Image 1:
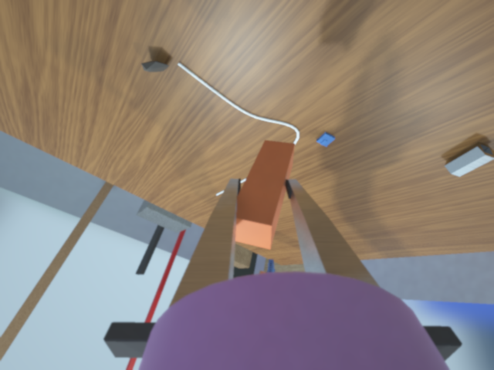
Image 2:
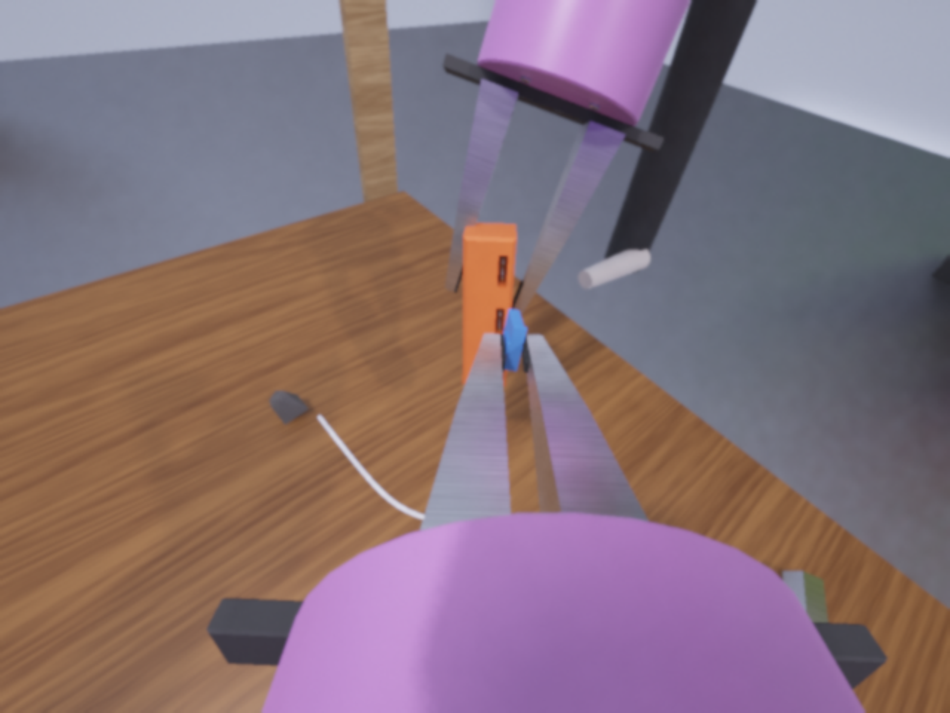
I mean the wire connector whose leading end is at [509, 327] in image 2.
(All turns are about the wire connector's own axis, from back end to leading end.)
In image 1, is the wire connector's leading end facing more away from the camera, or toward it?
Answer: Toward

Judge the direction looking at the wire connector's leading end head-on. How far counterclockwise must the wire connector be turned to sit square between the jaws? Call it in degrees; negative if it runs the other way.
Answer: -8
